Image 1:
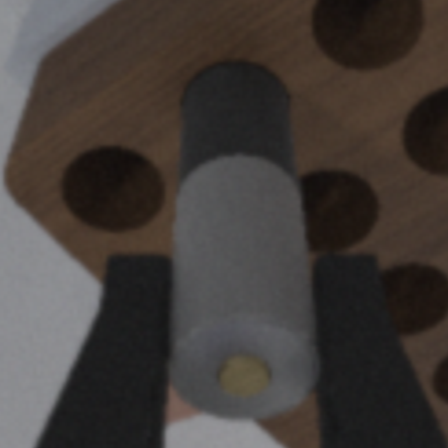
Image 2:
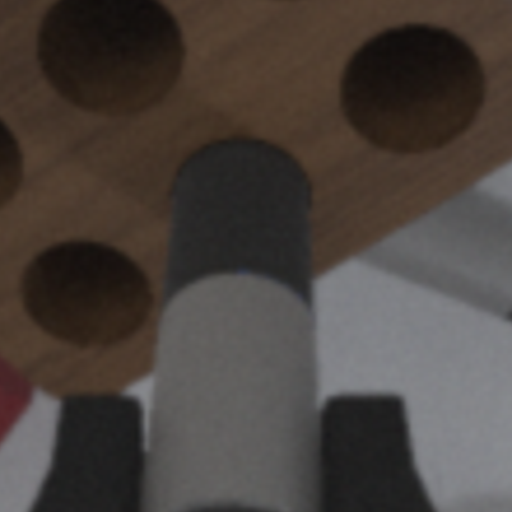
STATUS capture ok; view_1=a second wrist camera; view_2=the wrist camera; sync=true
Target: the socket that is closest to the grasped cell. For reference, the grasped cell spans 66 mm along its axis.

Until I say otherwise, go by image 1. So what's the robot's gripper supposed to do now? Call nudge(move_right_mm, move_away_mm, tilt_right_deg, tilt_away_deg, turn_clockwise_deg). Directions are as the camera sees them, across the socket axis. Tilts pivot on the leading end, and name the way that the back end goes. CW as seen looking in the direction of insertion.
nudge(0.0, 0.0, 0, 0, 0)

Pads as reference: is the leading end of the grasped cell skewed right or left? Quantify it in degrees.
Left, 1.2 degrees
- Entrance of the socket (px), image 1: (235, 109)
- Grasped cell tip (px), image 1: (235, 109)
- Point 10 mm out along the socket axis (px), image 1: (236, 138)
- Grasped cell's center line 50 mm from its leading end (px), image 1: (241, 294)
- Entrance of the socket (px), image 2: (241, 198)
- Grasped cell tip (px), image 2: (241, 199)
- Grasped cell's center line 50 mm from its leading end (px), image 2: (233, 457)
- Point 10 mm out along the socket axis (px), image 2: (240, 240)
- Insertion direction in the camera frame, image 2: [0.02, -0.47, 0.88]
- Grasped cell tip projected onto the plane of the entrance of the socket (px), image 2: (241, 198)
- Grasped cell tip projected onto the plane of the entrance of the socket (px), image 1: (235, 109)
